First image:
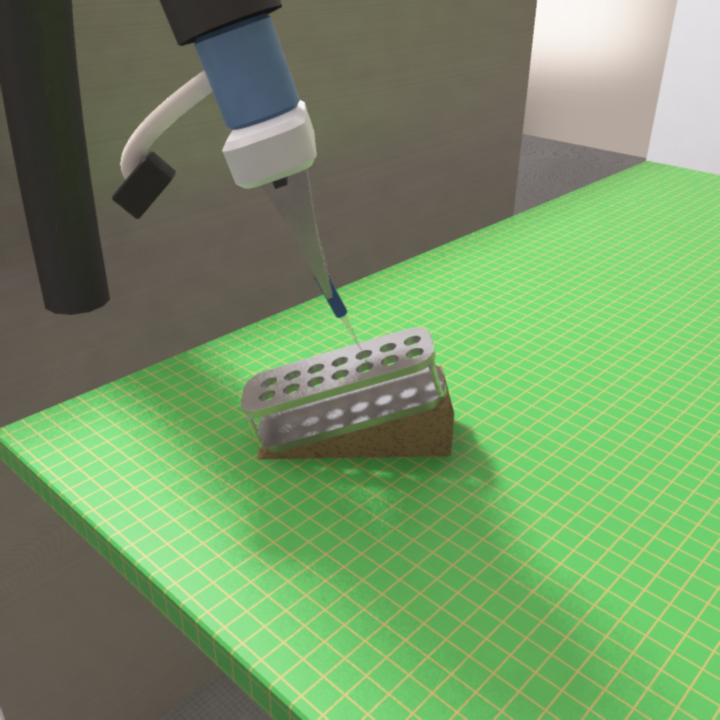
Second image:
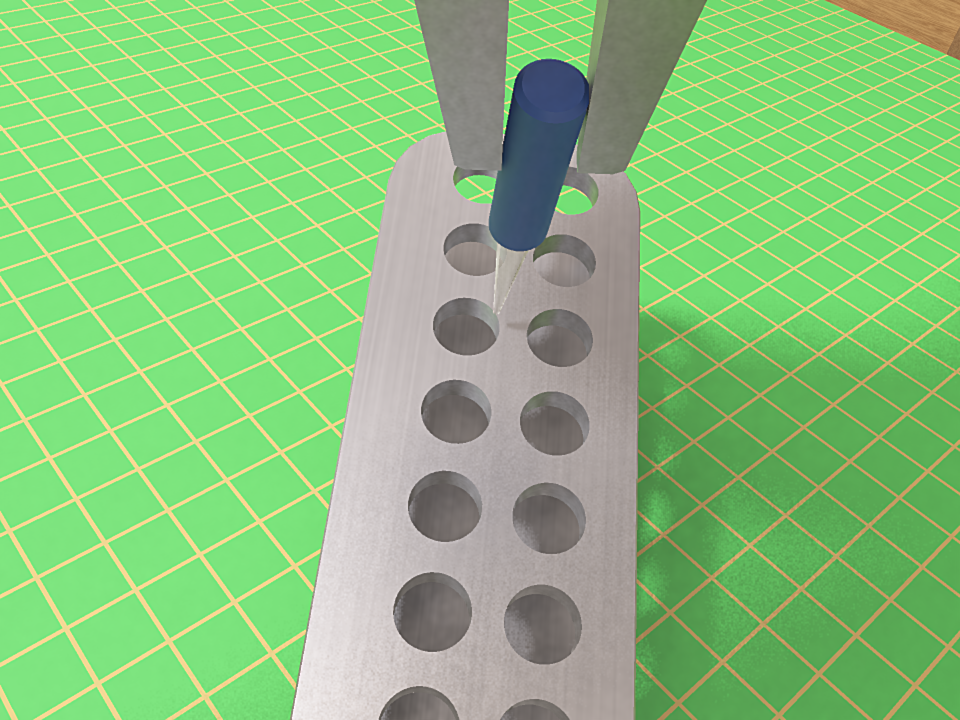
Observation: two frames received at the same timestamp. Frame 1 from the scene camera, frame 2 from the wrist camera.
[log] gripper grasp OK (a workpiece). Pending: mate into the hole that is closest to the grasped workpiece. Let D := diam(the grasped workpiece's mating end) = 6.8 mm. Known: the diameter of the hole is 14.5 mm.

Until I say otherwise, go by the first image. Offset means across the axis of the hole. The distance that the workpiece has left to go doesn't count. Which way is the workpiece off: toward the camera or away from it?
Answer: Toward the camera, 6 mm.
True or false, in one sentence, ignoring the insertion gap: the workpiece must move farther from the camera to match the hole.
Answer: True, it must move farther from the camera.
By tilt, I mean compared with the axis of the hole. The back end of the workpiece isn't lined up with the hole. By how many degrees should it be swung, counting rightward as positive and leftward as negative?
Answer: +8°
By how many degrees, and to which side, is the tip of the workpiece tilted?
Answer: 8° to the right
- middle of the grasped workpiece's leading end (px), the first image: x=362, y=351
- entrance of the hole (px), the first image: x=363, y=354
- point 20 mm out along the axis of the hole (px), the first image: x=356, y=333
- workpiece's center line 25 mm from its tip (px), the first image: x=348, y=326
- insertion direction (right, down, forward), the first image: [0.30, 0.82, 0.49]
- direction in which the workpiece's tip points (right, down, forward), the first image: [0.42, 0.77, 0.48]
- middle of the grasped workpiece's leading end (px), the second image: x=496, y=311
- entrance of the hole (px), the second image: x=466, y=326
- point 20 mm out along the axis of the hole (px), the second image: x=472, y=274
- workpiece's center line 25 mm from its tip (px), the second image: x=510, y=257
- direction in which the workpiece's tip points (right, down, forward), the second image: [-0.08, 0.35, 0.93]
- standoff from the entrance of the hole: 0.007 m
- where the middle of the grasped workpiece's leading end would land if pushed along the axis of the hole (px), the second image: x=493, y=327
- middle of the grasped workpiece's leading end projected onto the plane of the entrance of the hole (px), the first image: x=364, y=358
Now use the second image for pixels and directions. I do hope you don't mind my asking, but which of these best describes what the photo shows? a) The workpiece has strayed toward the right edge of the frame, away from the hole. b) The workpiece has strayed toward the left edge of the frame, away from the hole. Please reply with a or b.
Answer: a
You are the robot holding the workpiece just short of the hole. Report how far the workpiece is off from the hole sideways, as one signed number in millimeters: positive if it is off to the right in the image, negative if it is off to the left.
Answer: +6 mm
